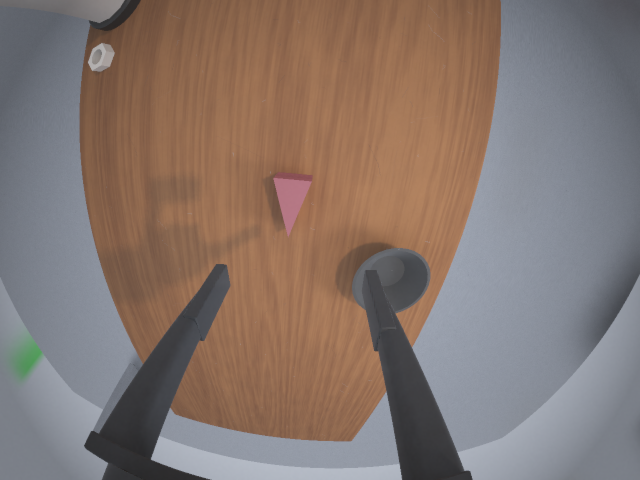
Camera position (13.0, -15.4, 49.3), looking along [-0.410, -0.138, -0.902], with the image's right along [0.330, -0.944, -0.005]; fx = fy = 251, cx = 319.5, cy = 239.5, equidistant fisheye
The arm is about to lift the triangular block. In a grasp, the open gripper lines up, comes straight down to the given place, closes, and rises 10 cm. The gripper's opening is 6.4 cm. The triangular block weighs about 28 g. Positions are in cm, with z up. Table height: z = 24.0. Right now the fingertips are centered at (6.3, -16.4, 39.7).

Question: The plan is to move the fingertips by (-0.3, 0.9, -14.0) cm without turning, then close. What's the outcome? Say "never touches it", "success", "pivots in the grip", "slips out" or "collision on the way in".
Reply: success

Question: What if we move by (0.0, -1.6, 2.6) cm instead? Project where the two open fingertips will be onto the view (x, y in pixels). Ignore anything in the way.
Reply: (248, 322) and (406, 325)

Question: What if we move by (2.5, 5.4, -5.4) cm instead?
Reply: (189, 174) and (282, 171)

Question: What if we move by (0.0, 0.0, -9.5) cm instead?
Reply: (266, 210) and (345, 212)

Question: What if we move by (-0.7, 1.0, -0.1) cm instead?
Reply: (210, 278) and (338, 285)

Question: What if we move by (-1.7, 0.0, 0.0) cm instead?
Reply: (225, 300) and (349, 306)

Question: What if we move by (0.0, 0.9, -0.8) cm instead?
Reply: (217, 260) and (343, 266)

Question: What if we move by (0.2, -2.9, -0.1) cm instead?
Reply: (287, 288) and (414, 290)

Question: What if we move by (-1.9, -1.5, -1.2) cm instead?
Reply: (256, 298) and (370, 302)
